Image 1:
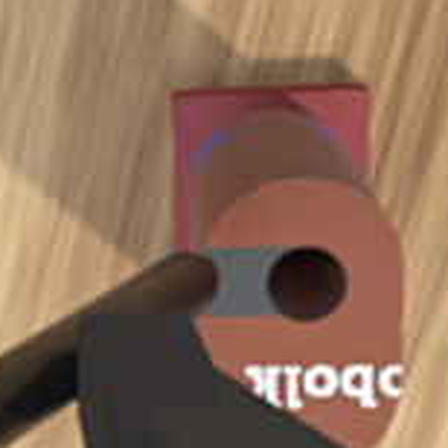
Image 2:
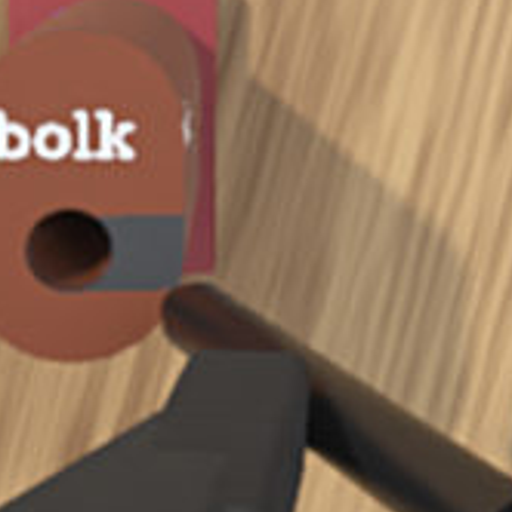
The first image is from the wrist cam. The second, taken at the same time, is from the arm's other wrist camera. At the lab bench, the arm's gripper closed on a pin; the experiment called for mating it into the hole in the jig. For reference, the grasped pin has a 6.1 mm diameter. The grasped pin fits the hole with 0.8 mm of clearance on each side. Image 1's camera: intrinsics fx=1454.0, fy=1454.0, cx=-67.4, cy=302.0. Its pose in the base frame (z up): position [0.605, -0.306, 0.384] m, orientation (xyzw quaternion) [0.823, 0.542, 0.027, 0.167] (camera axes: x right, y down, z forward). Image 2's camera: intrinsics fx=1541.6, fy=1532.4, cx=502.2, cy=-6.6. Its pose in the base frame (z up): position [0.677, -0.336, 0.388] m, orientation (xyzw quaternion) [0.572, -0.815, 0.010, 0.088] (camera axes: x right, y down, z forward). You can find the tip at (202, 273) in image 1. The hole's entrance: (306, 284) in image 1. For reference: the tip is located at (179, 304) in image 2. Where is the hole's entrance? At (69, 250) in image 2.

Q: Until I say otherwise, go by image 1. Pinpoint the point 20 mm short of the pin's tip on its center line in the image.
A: (106, 334)

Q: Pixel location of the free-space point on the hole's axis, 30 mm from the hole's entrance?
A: (347, 398)

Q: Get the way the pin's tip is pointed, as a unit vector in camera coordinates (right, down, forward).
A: [0.54, -0.27, 0.80]

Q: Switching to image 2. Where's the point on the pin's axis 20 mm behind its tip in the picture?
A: (278, 374)

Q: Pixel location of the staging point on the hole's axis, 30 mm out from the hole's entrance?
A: (17, 355)

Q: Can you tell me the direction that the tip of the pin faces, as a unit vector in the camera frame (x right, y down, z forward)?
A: [-0.55, -0.10, 0.83]

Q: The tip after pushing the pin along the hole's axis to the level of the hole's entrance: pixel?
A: (183, 284)

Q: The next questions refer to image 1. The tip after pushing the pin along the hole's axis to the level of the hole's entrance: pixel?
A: (199, 253)

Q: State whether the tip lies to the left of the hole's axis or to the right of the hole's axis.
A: left

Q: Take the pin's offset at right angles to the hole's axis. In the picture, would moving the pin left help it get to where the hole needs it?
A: No

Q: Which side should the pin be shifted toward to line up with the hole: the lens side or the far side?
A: the far side

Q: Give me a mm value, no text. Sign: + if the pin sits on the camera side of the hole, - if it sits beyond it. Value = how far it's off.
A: 6

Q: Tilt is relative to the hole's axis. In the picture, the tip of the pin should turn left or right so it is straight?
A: left

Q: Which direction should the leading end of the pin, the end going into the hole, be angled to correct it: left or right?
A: left
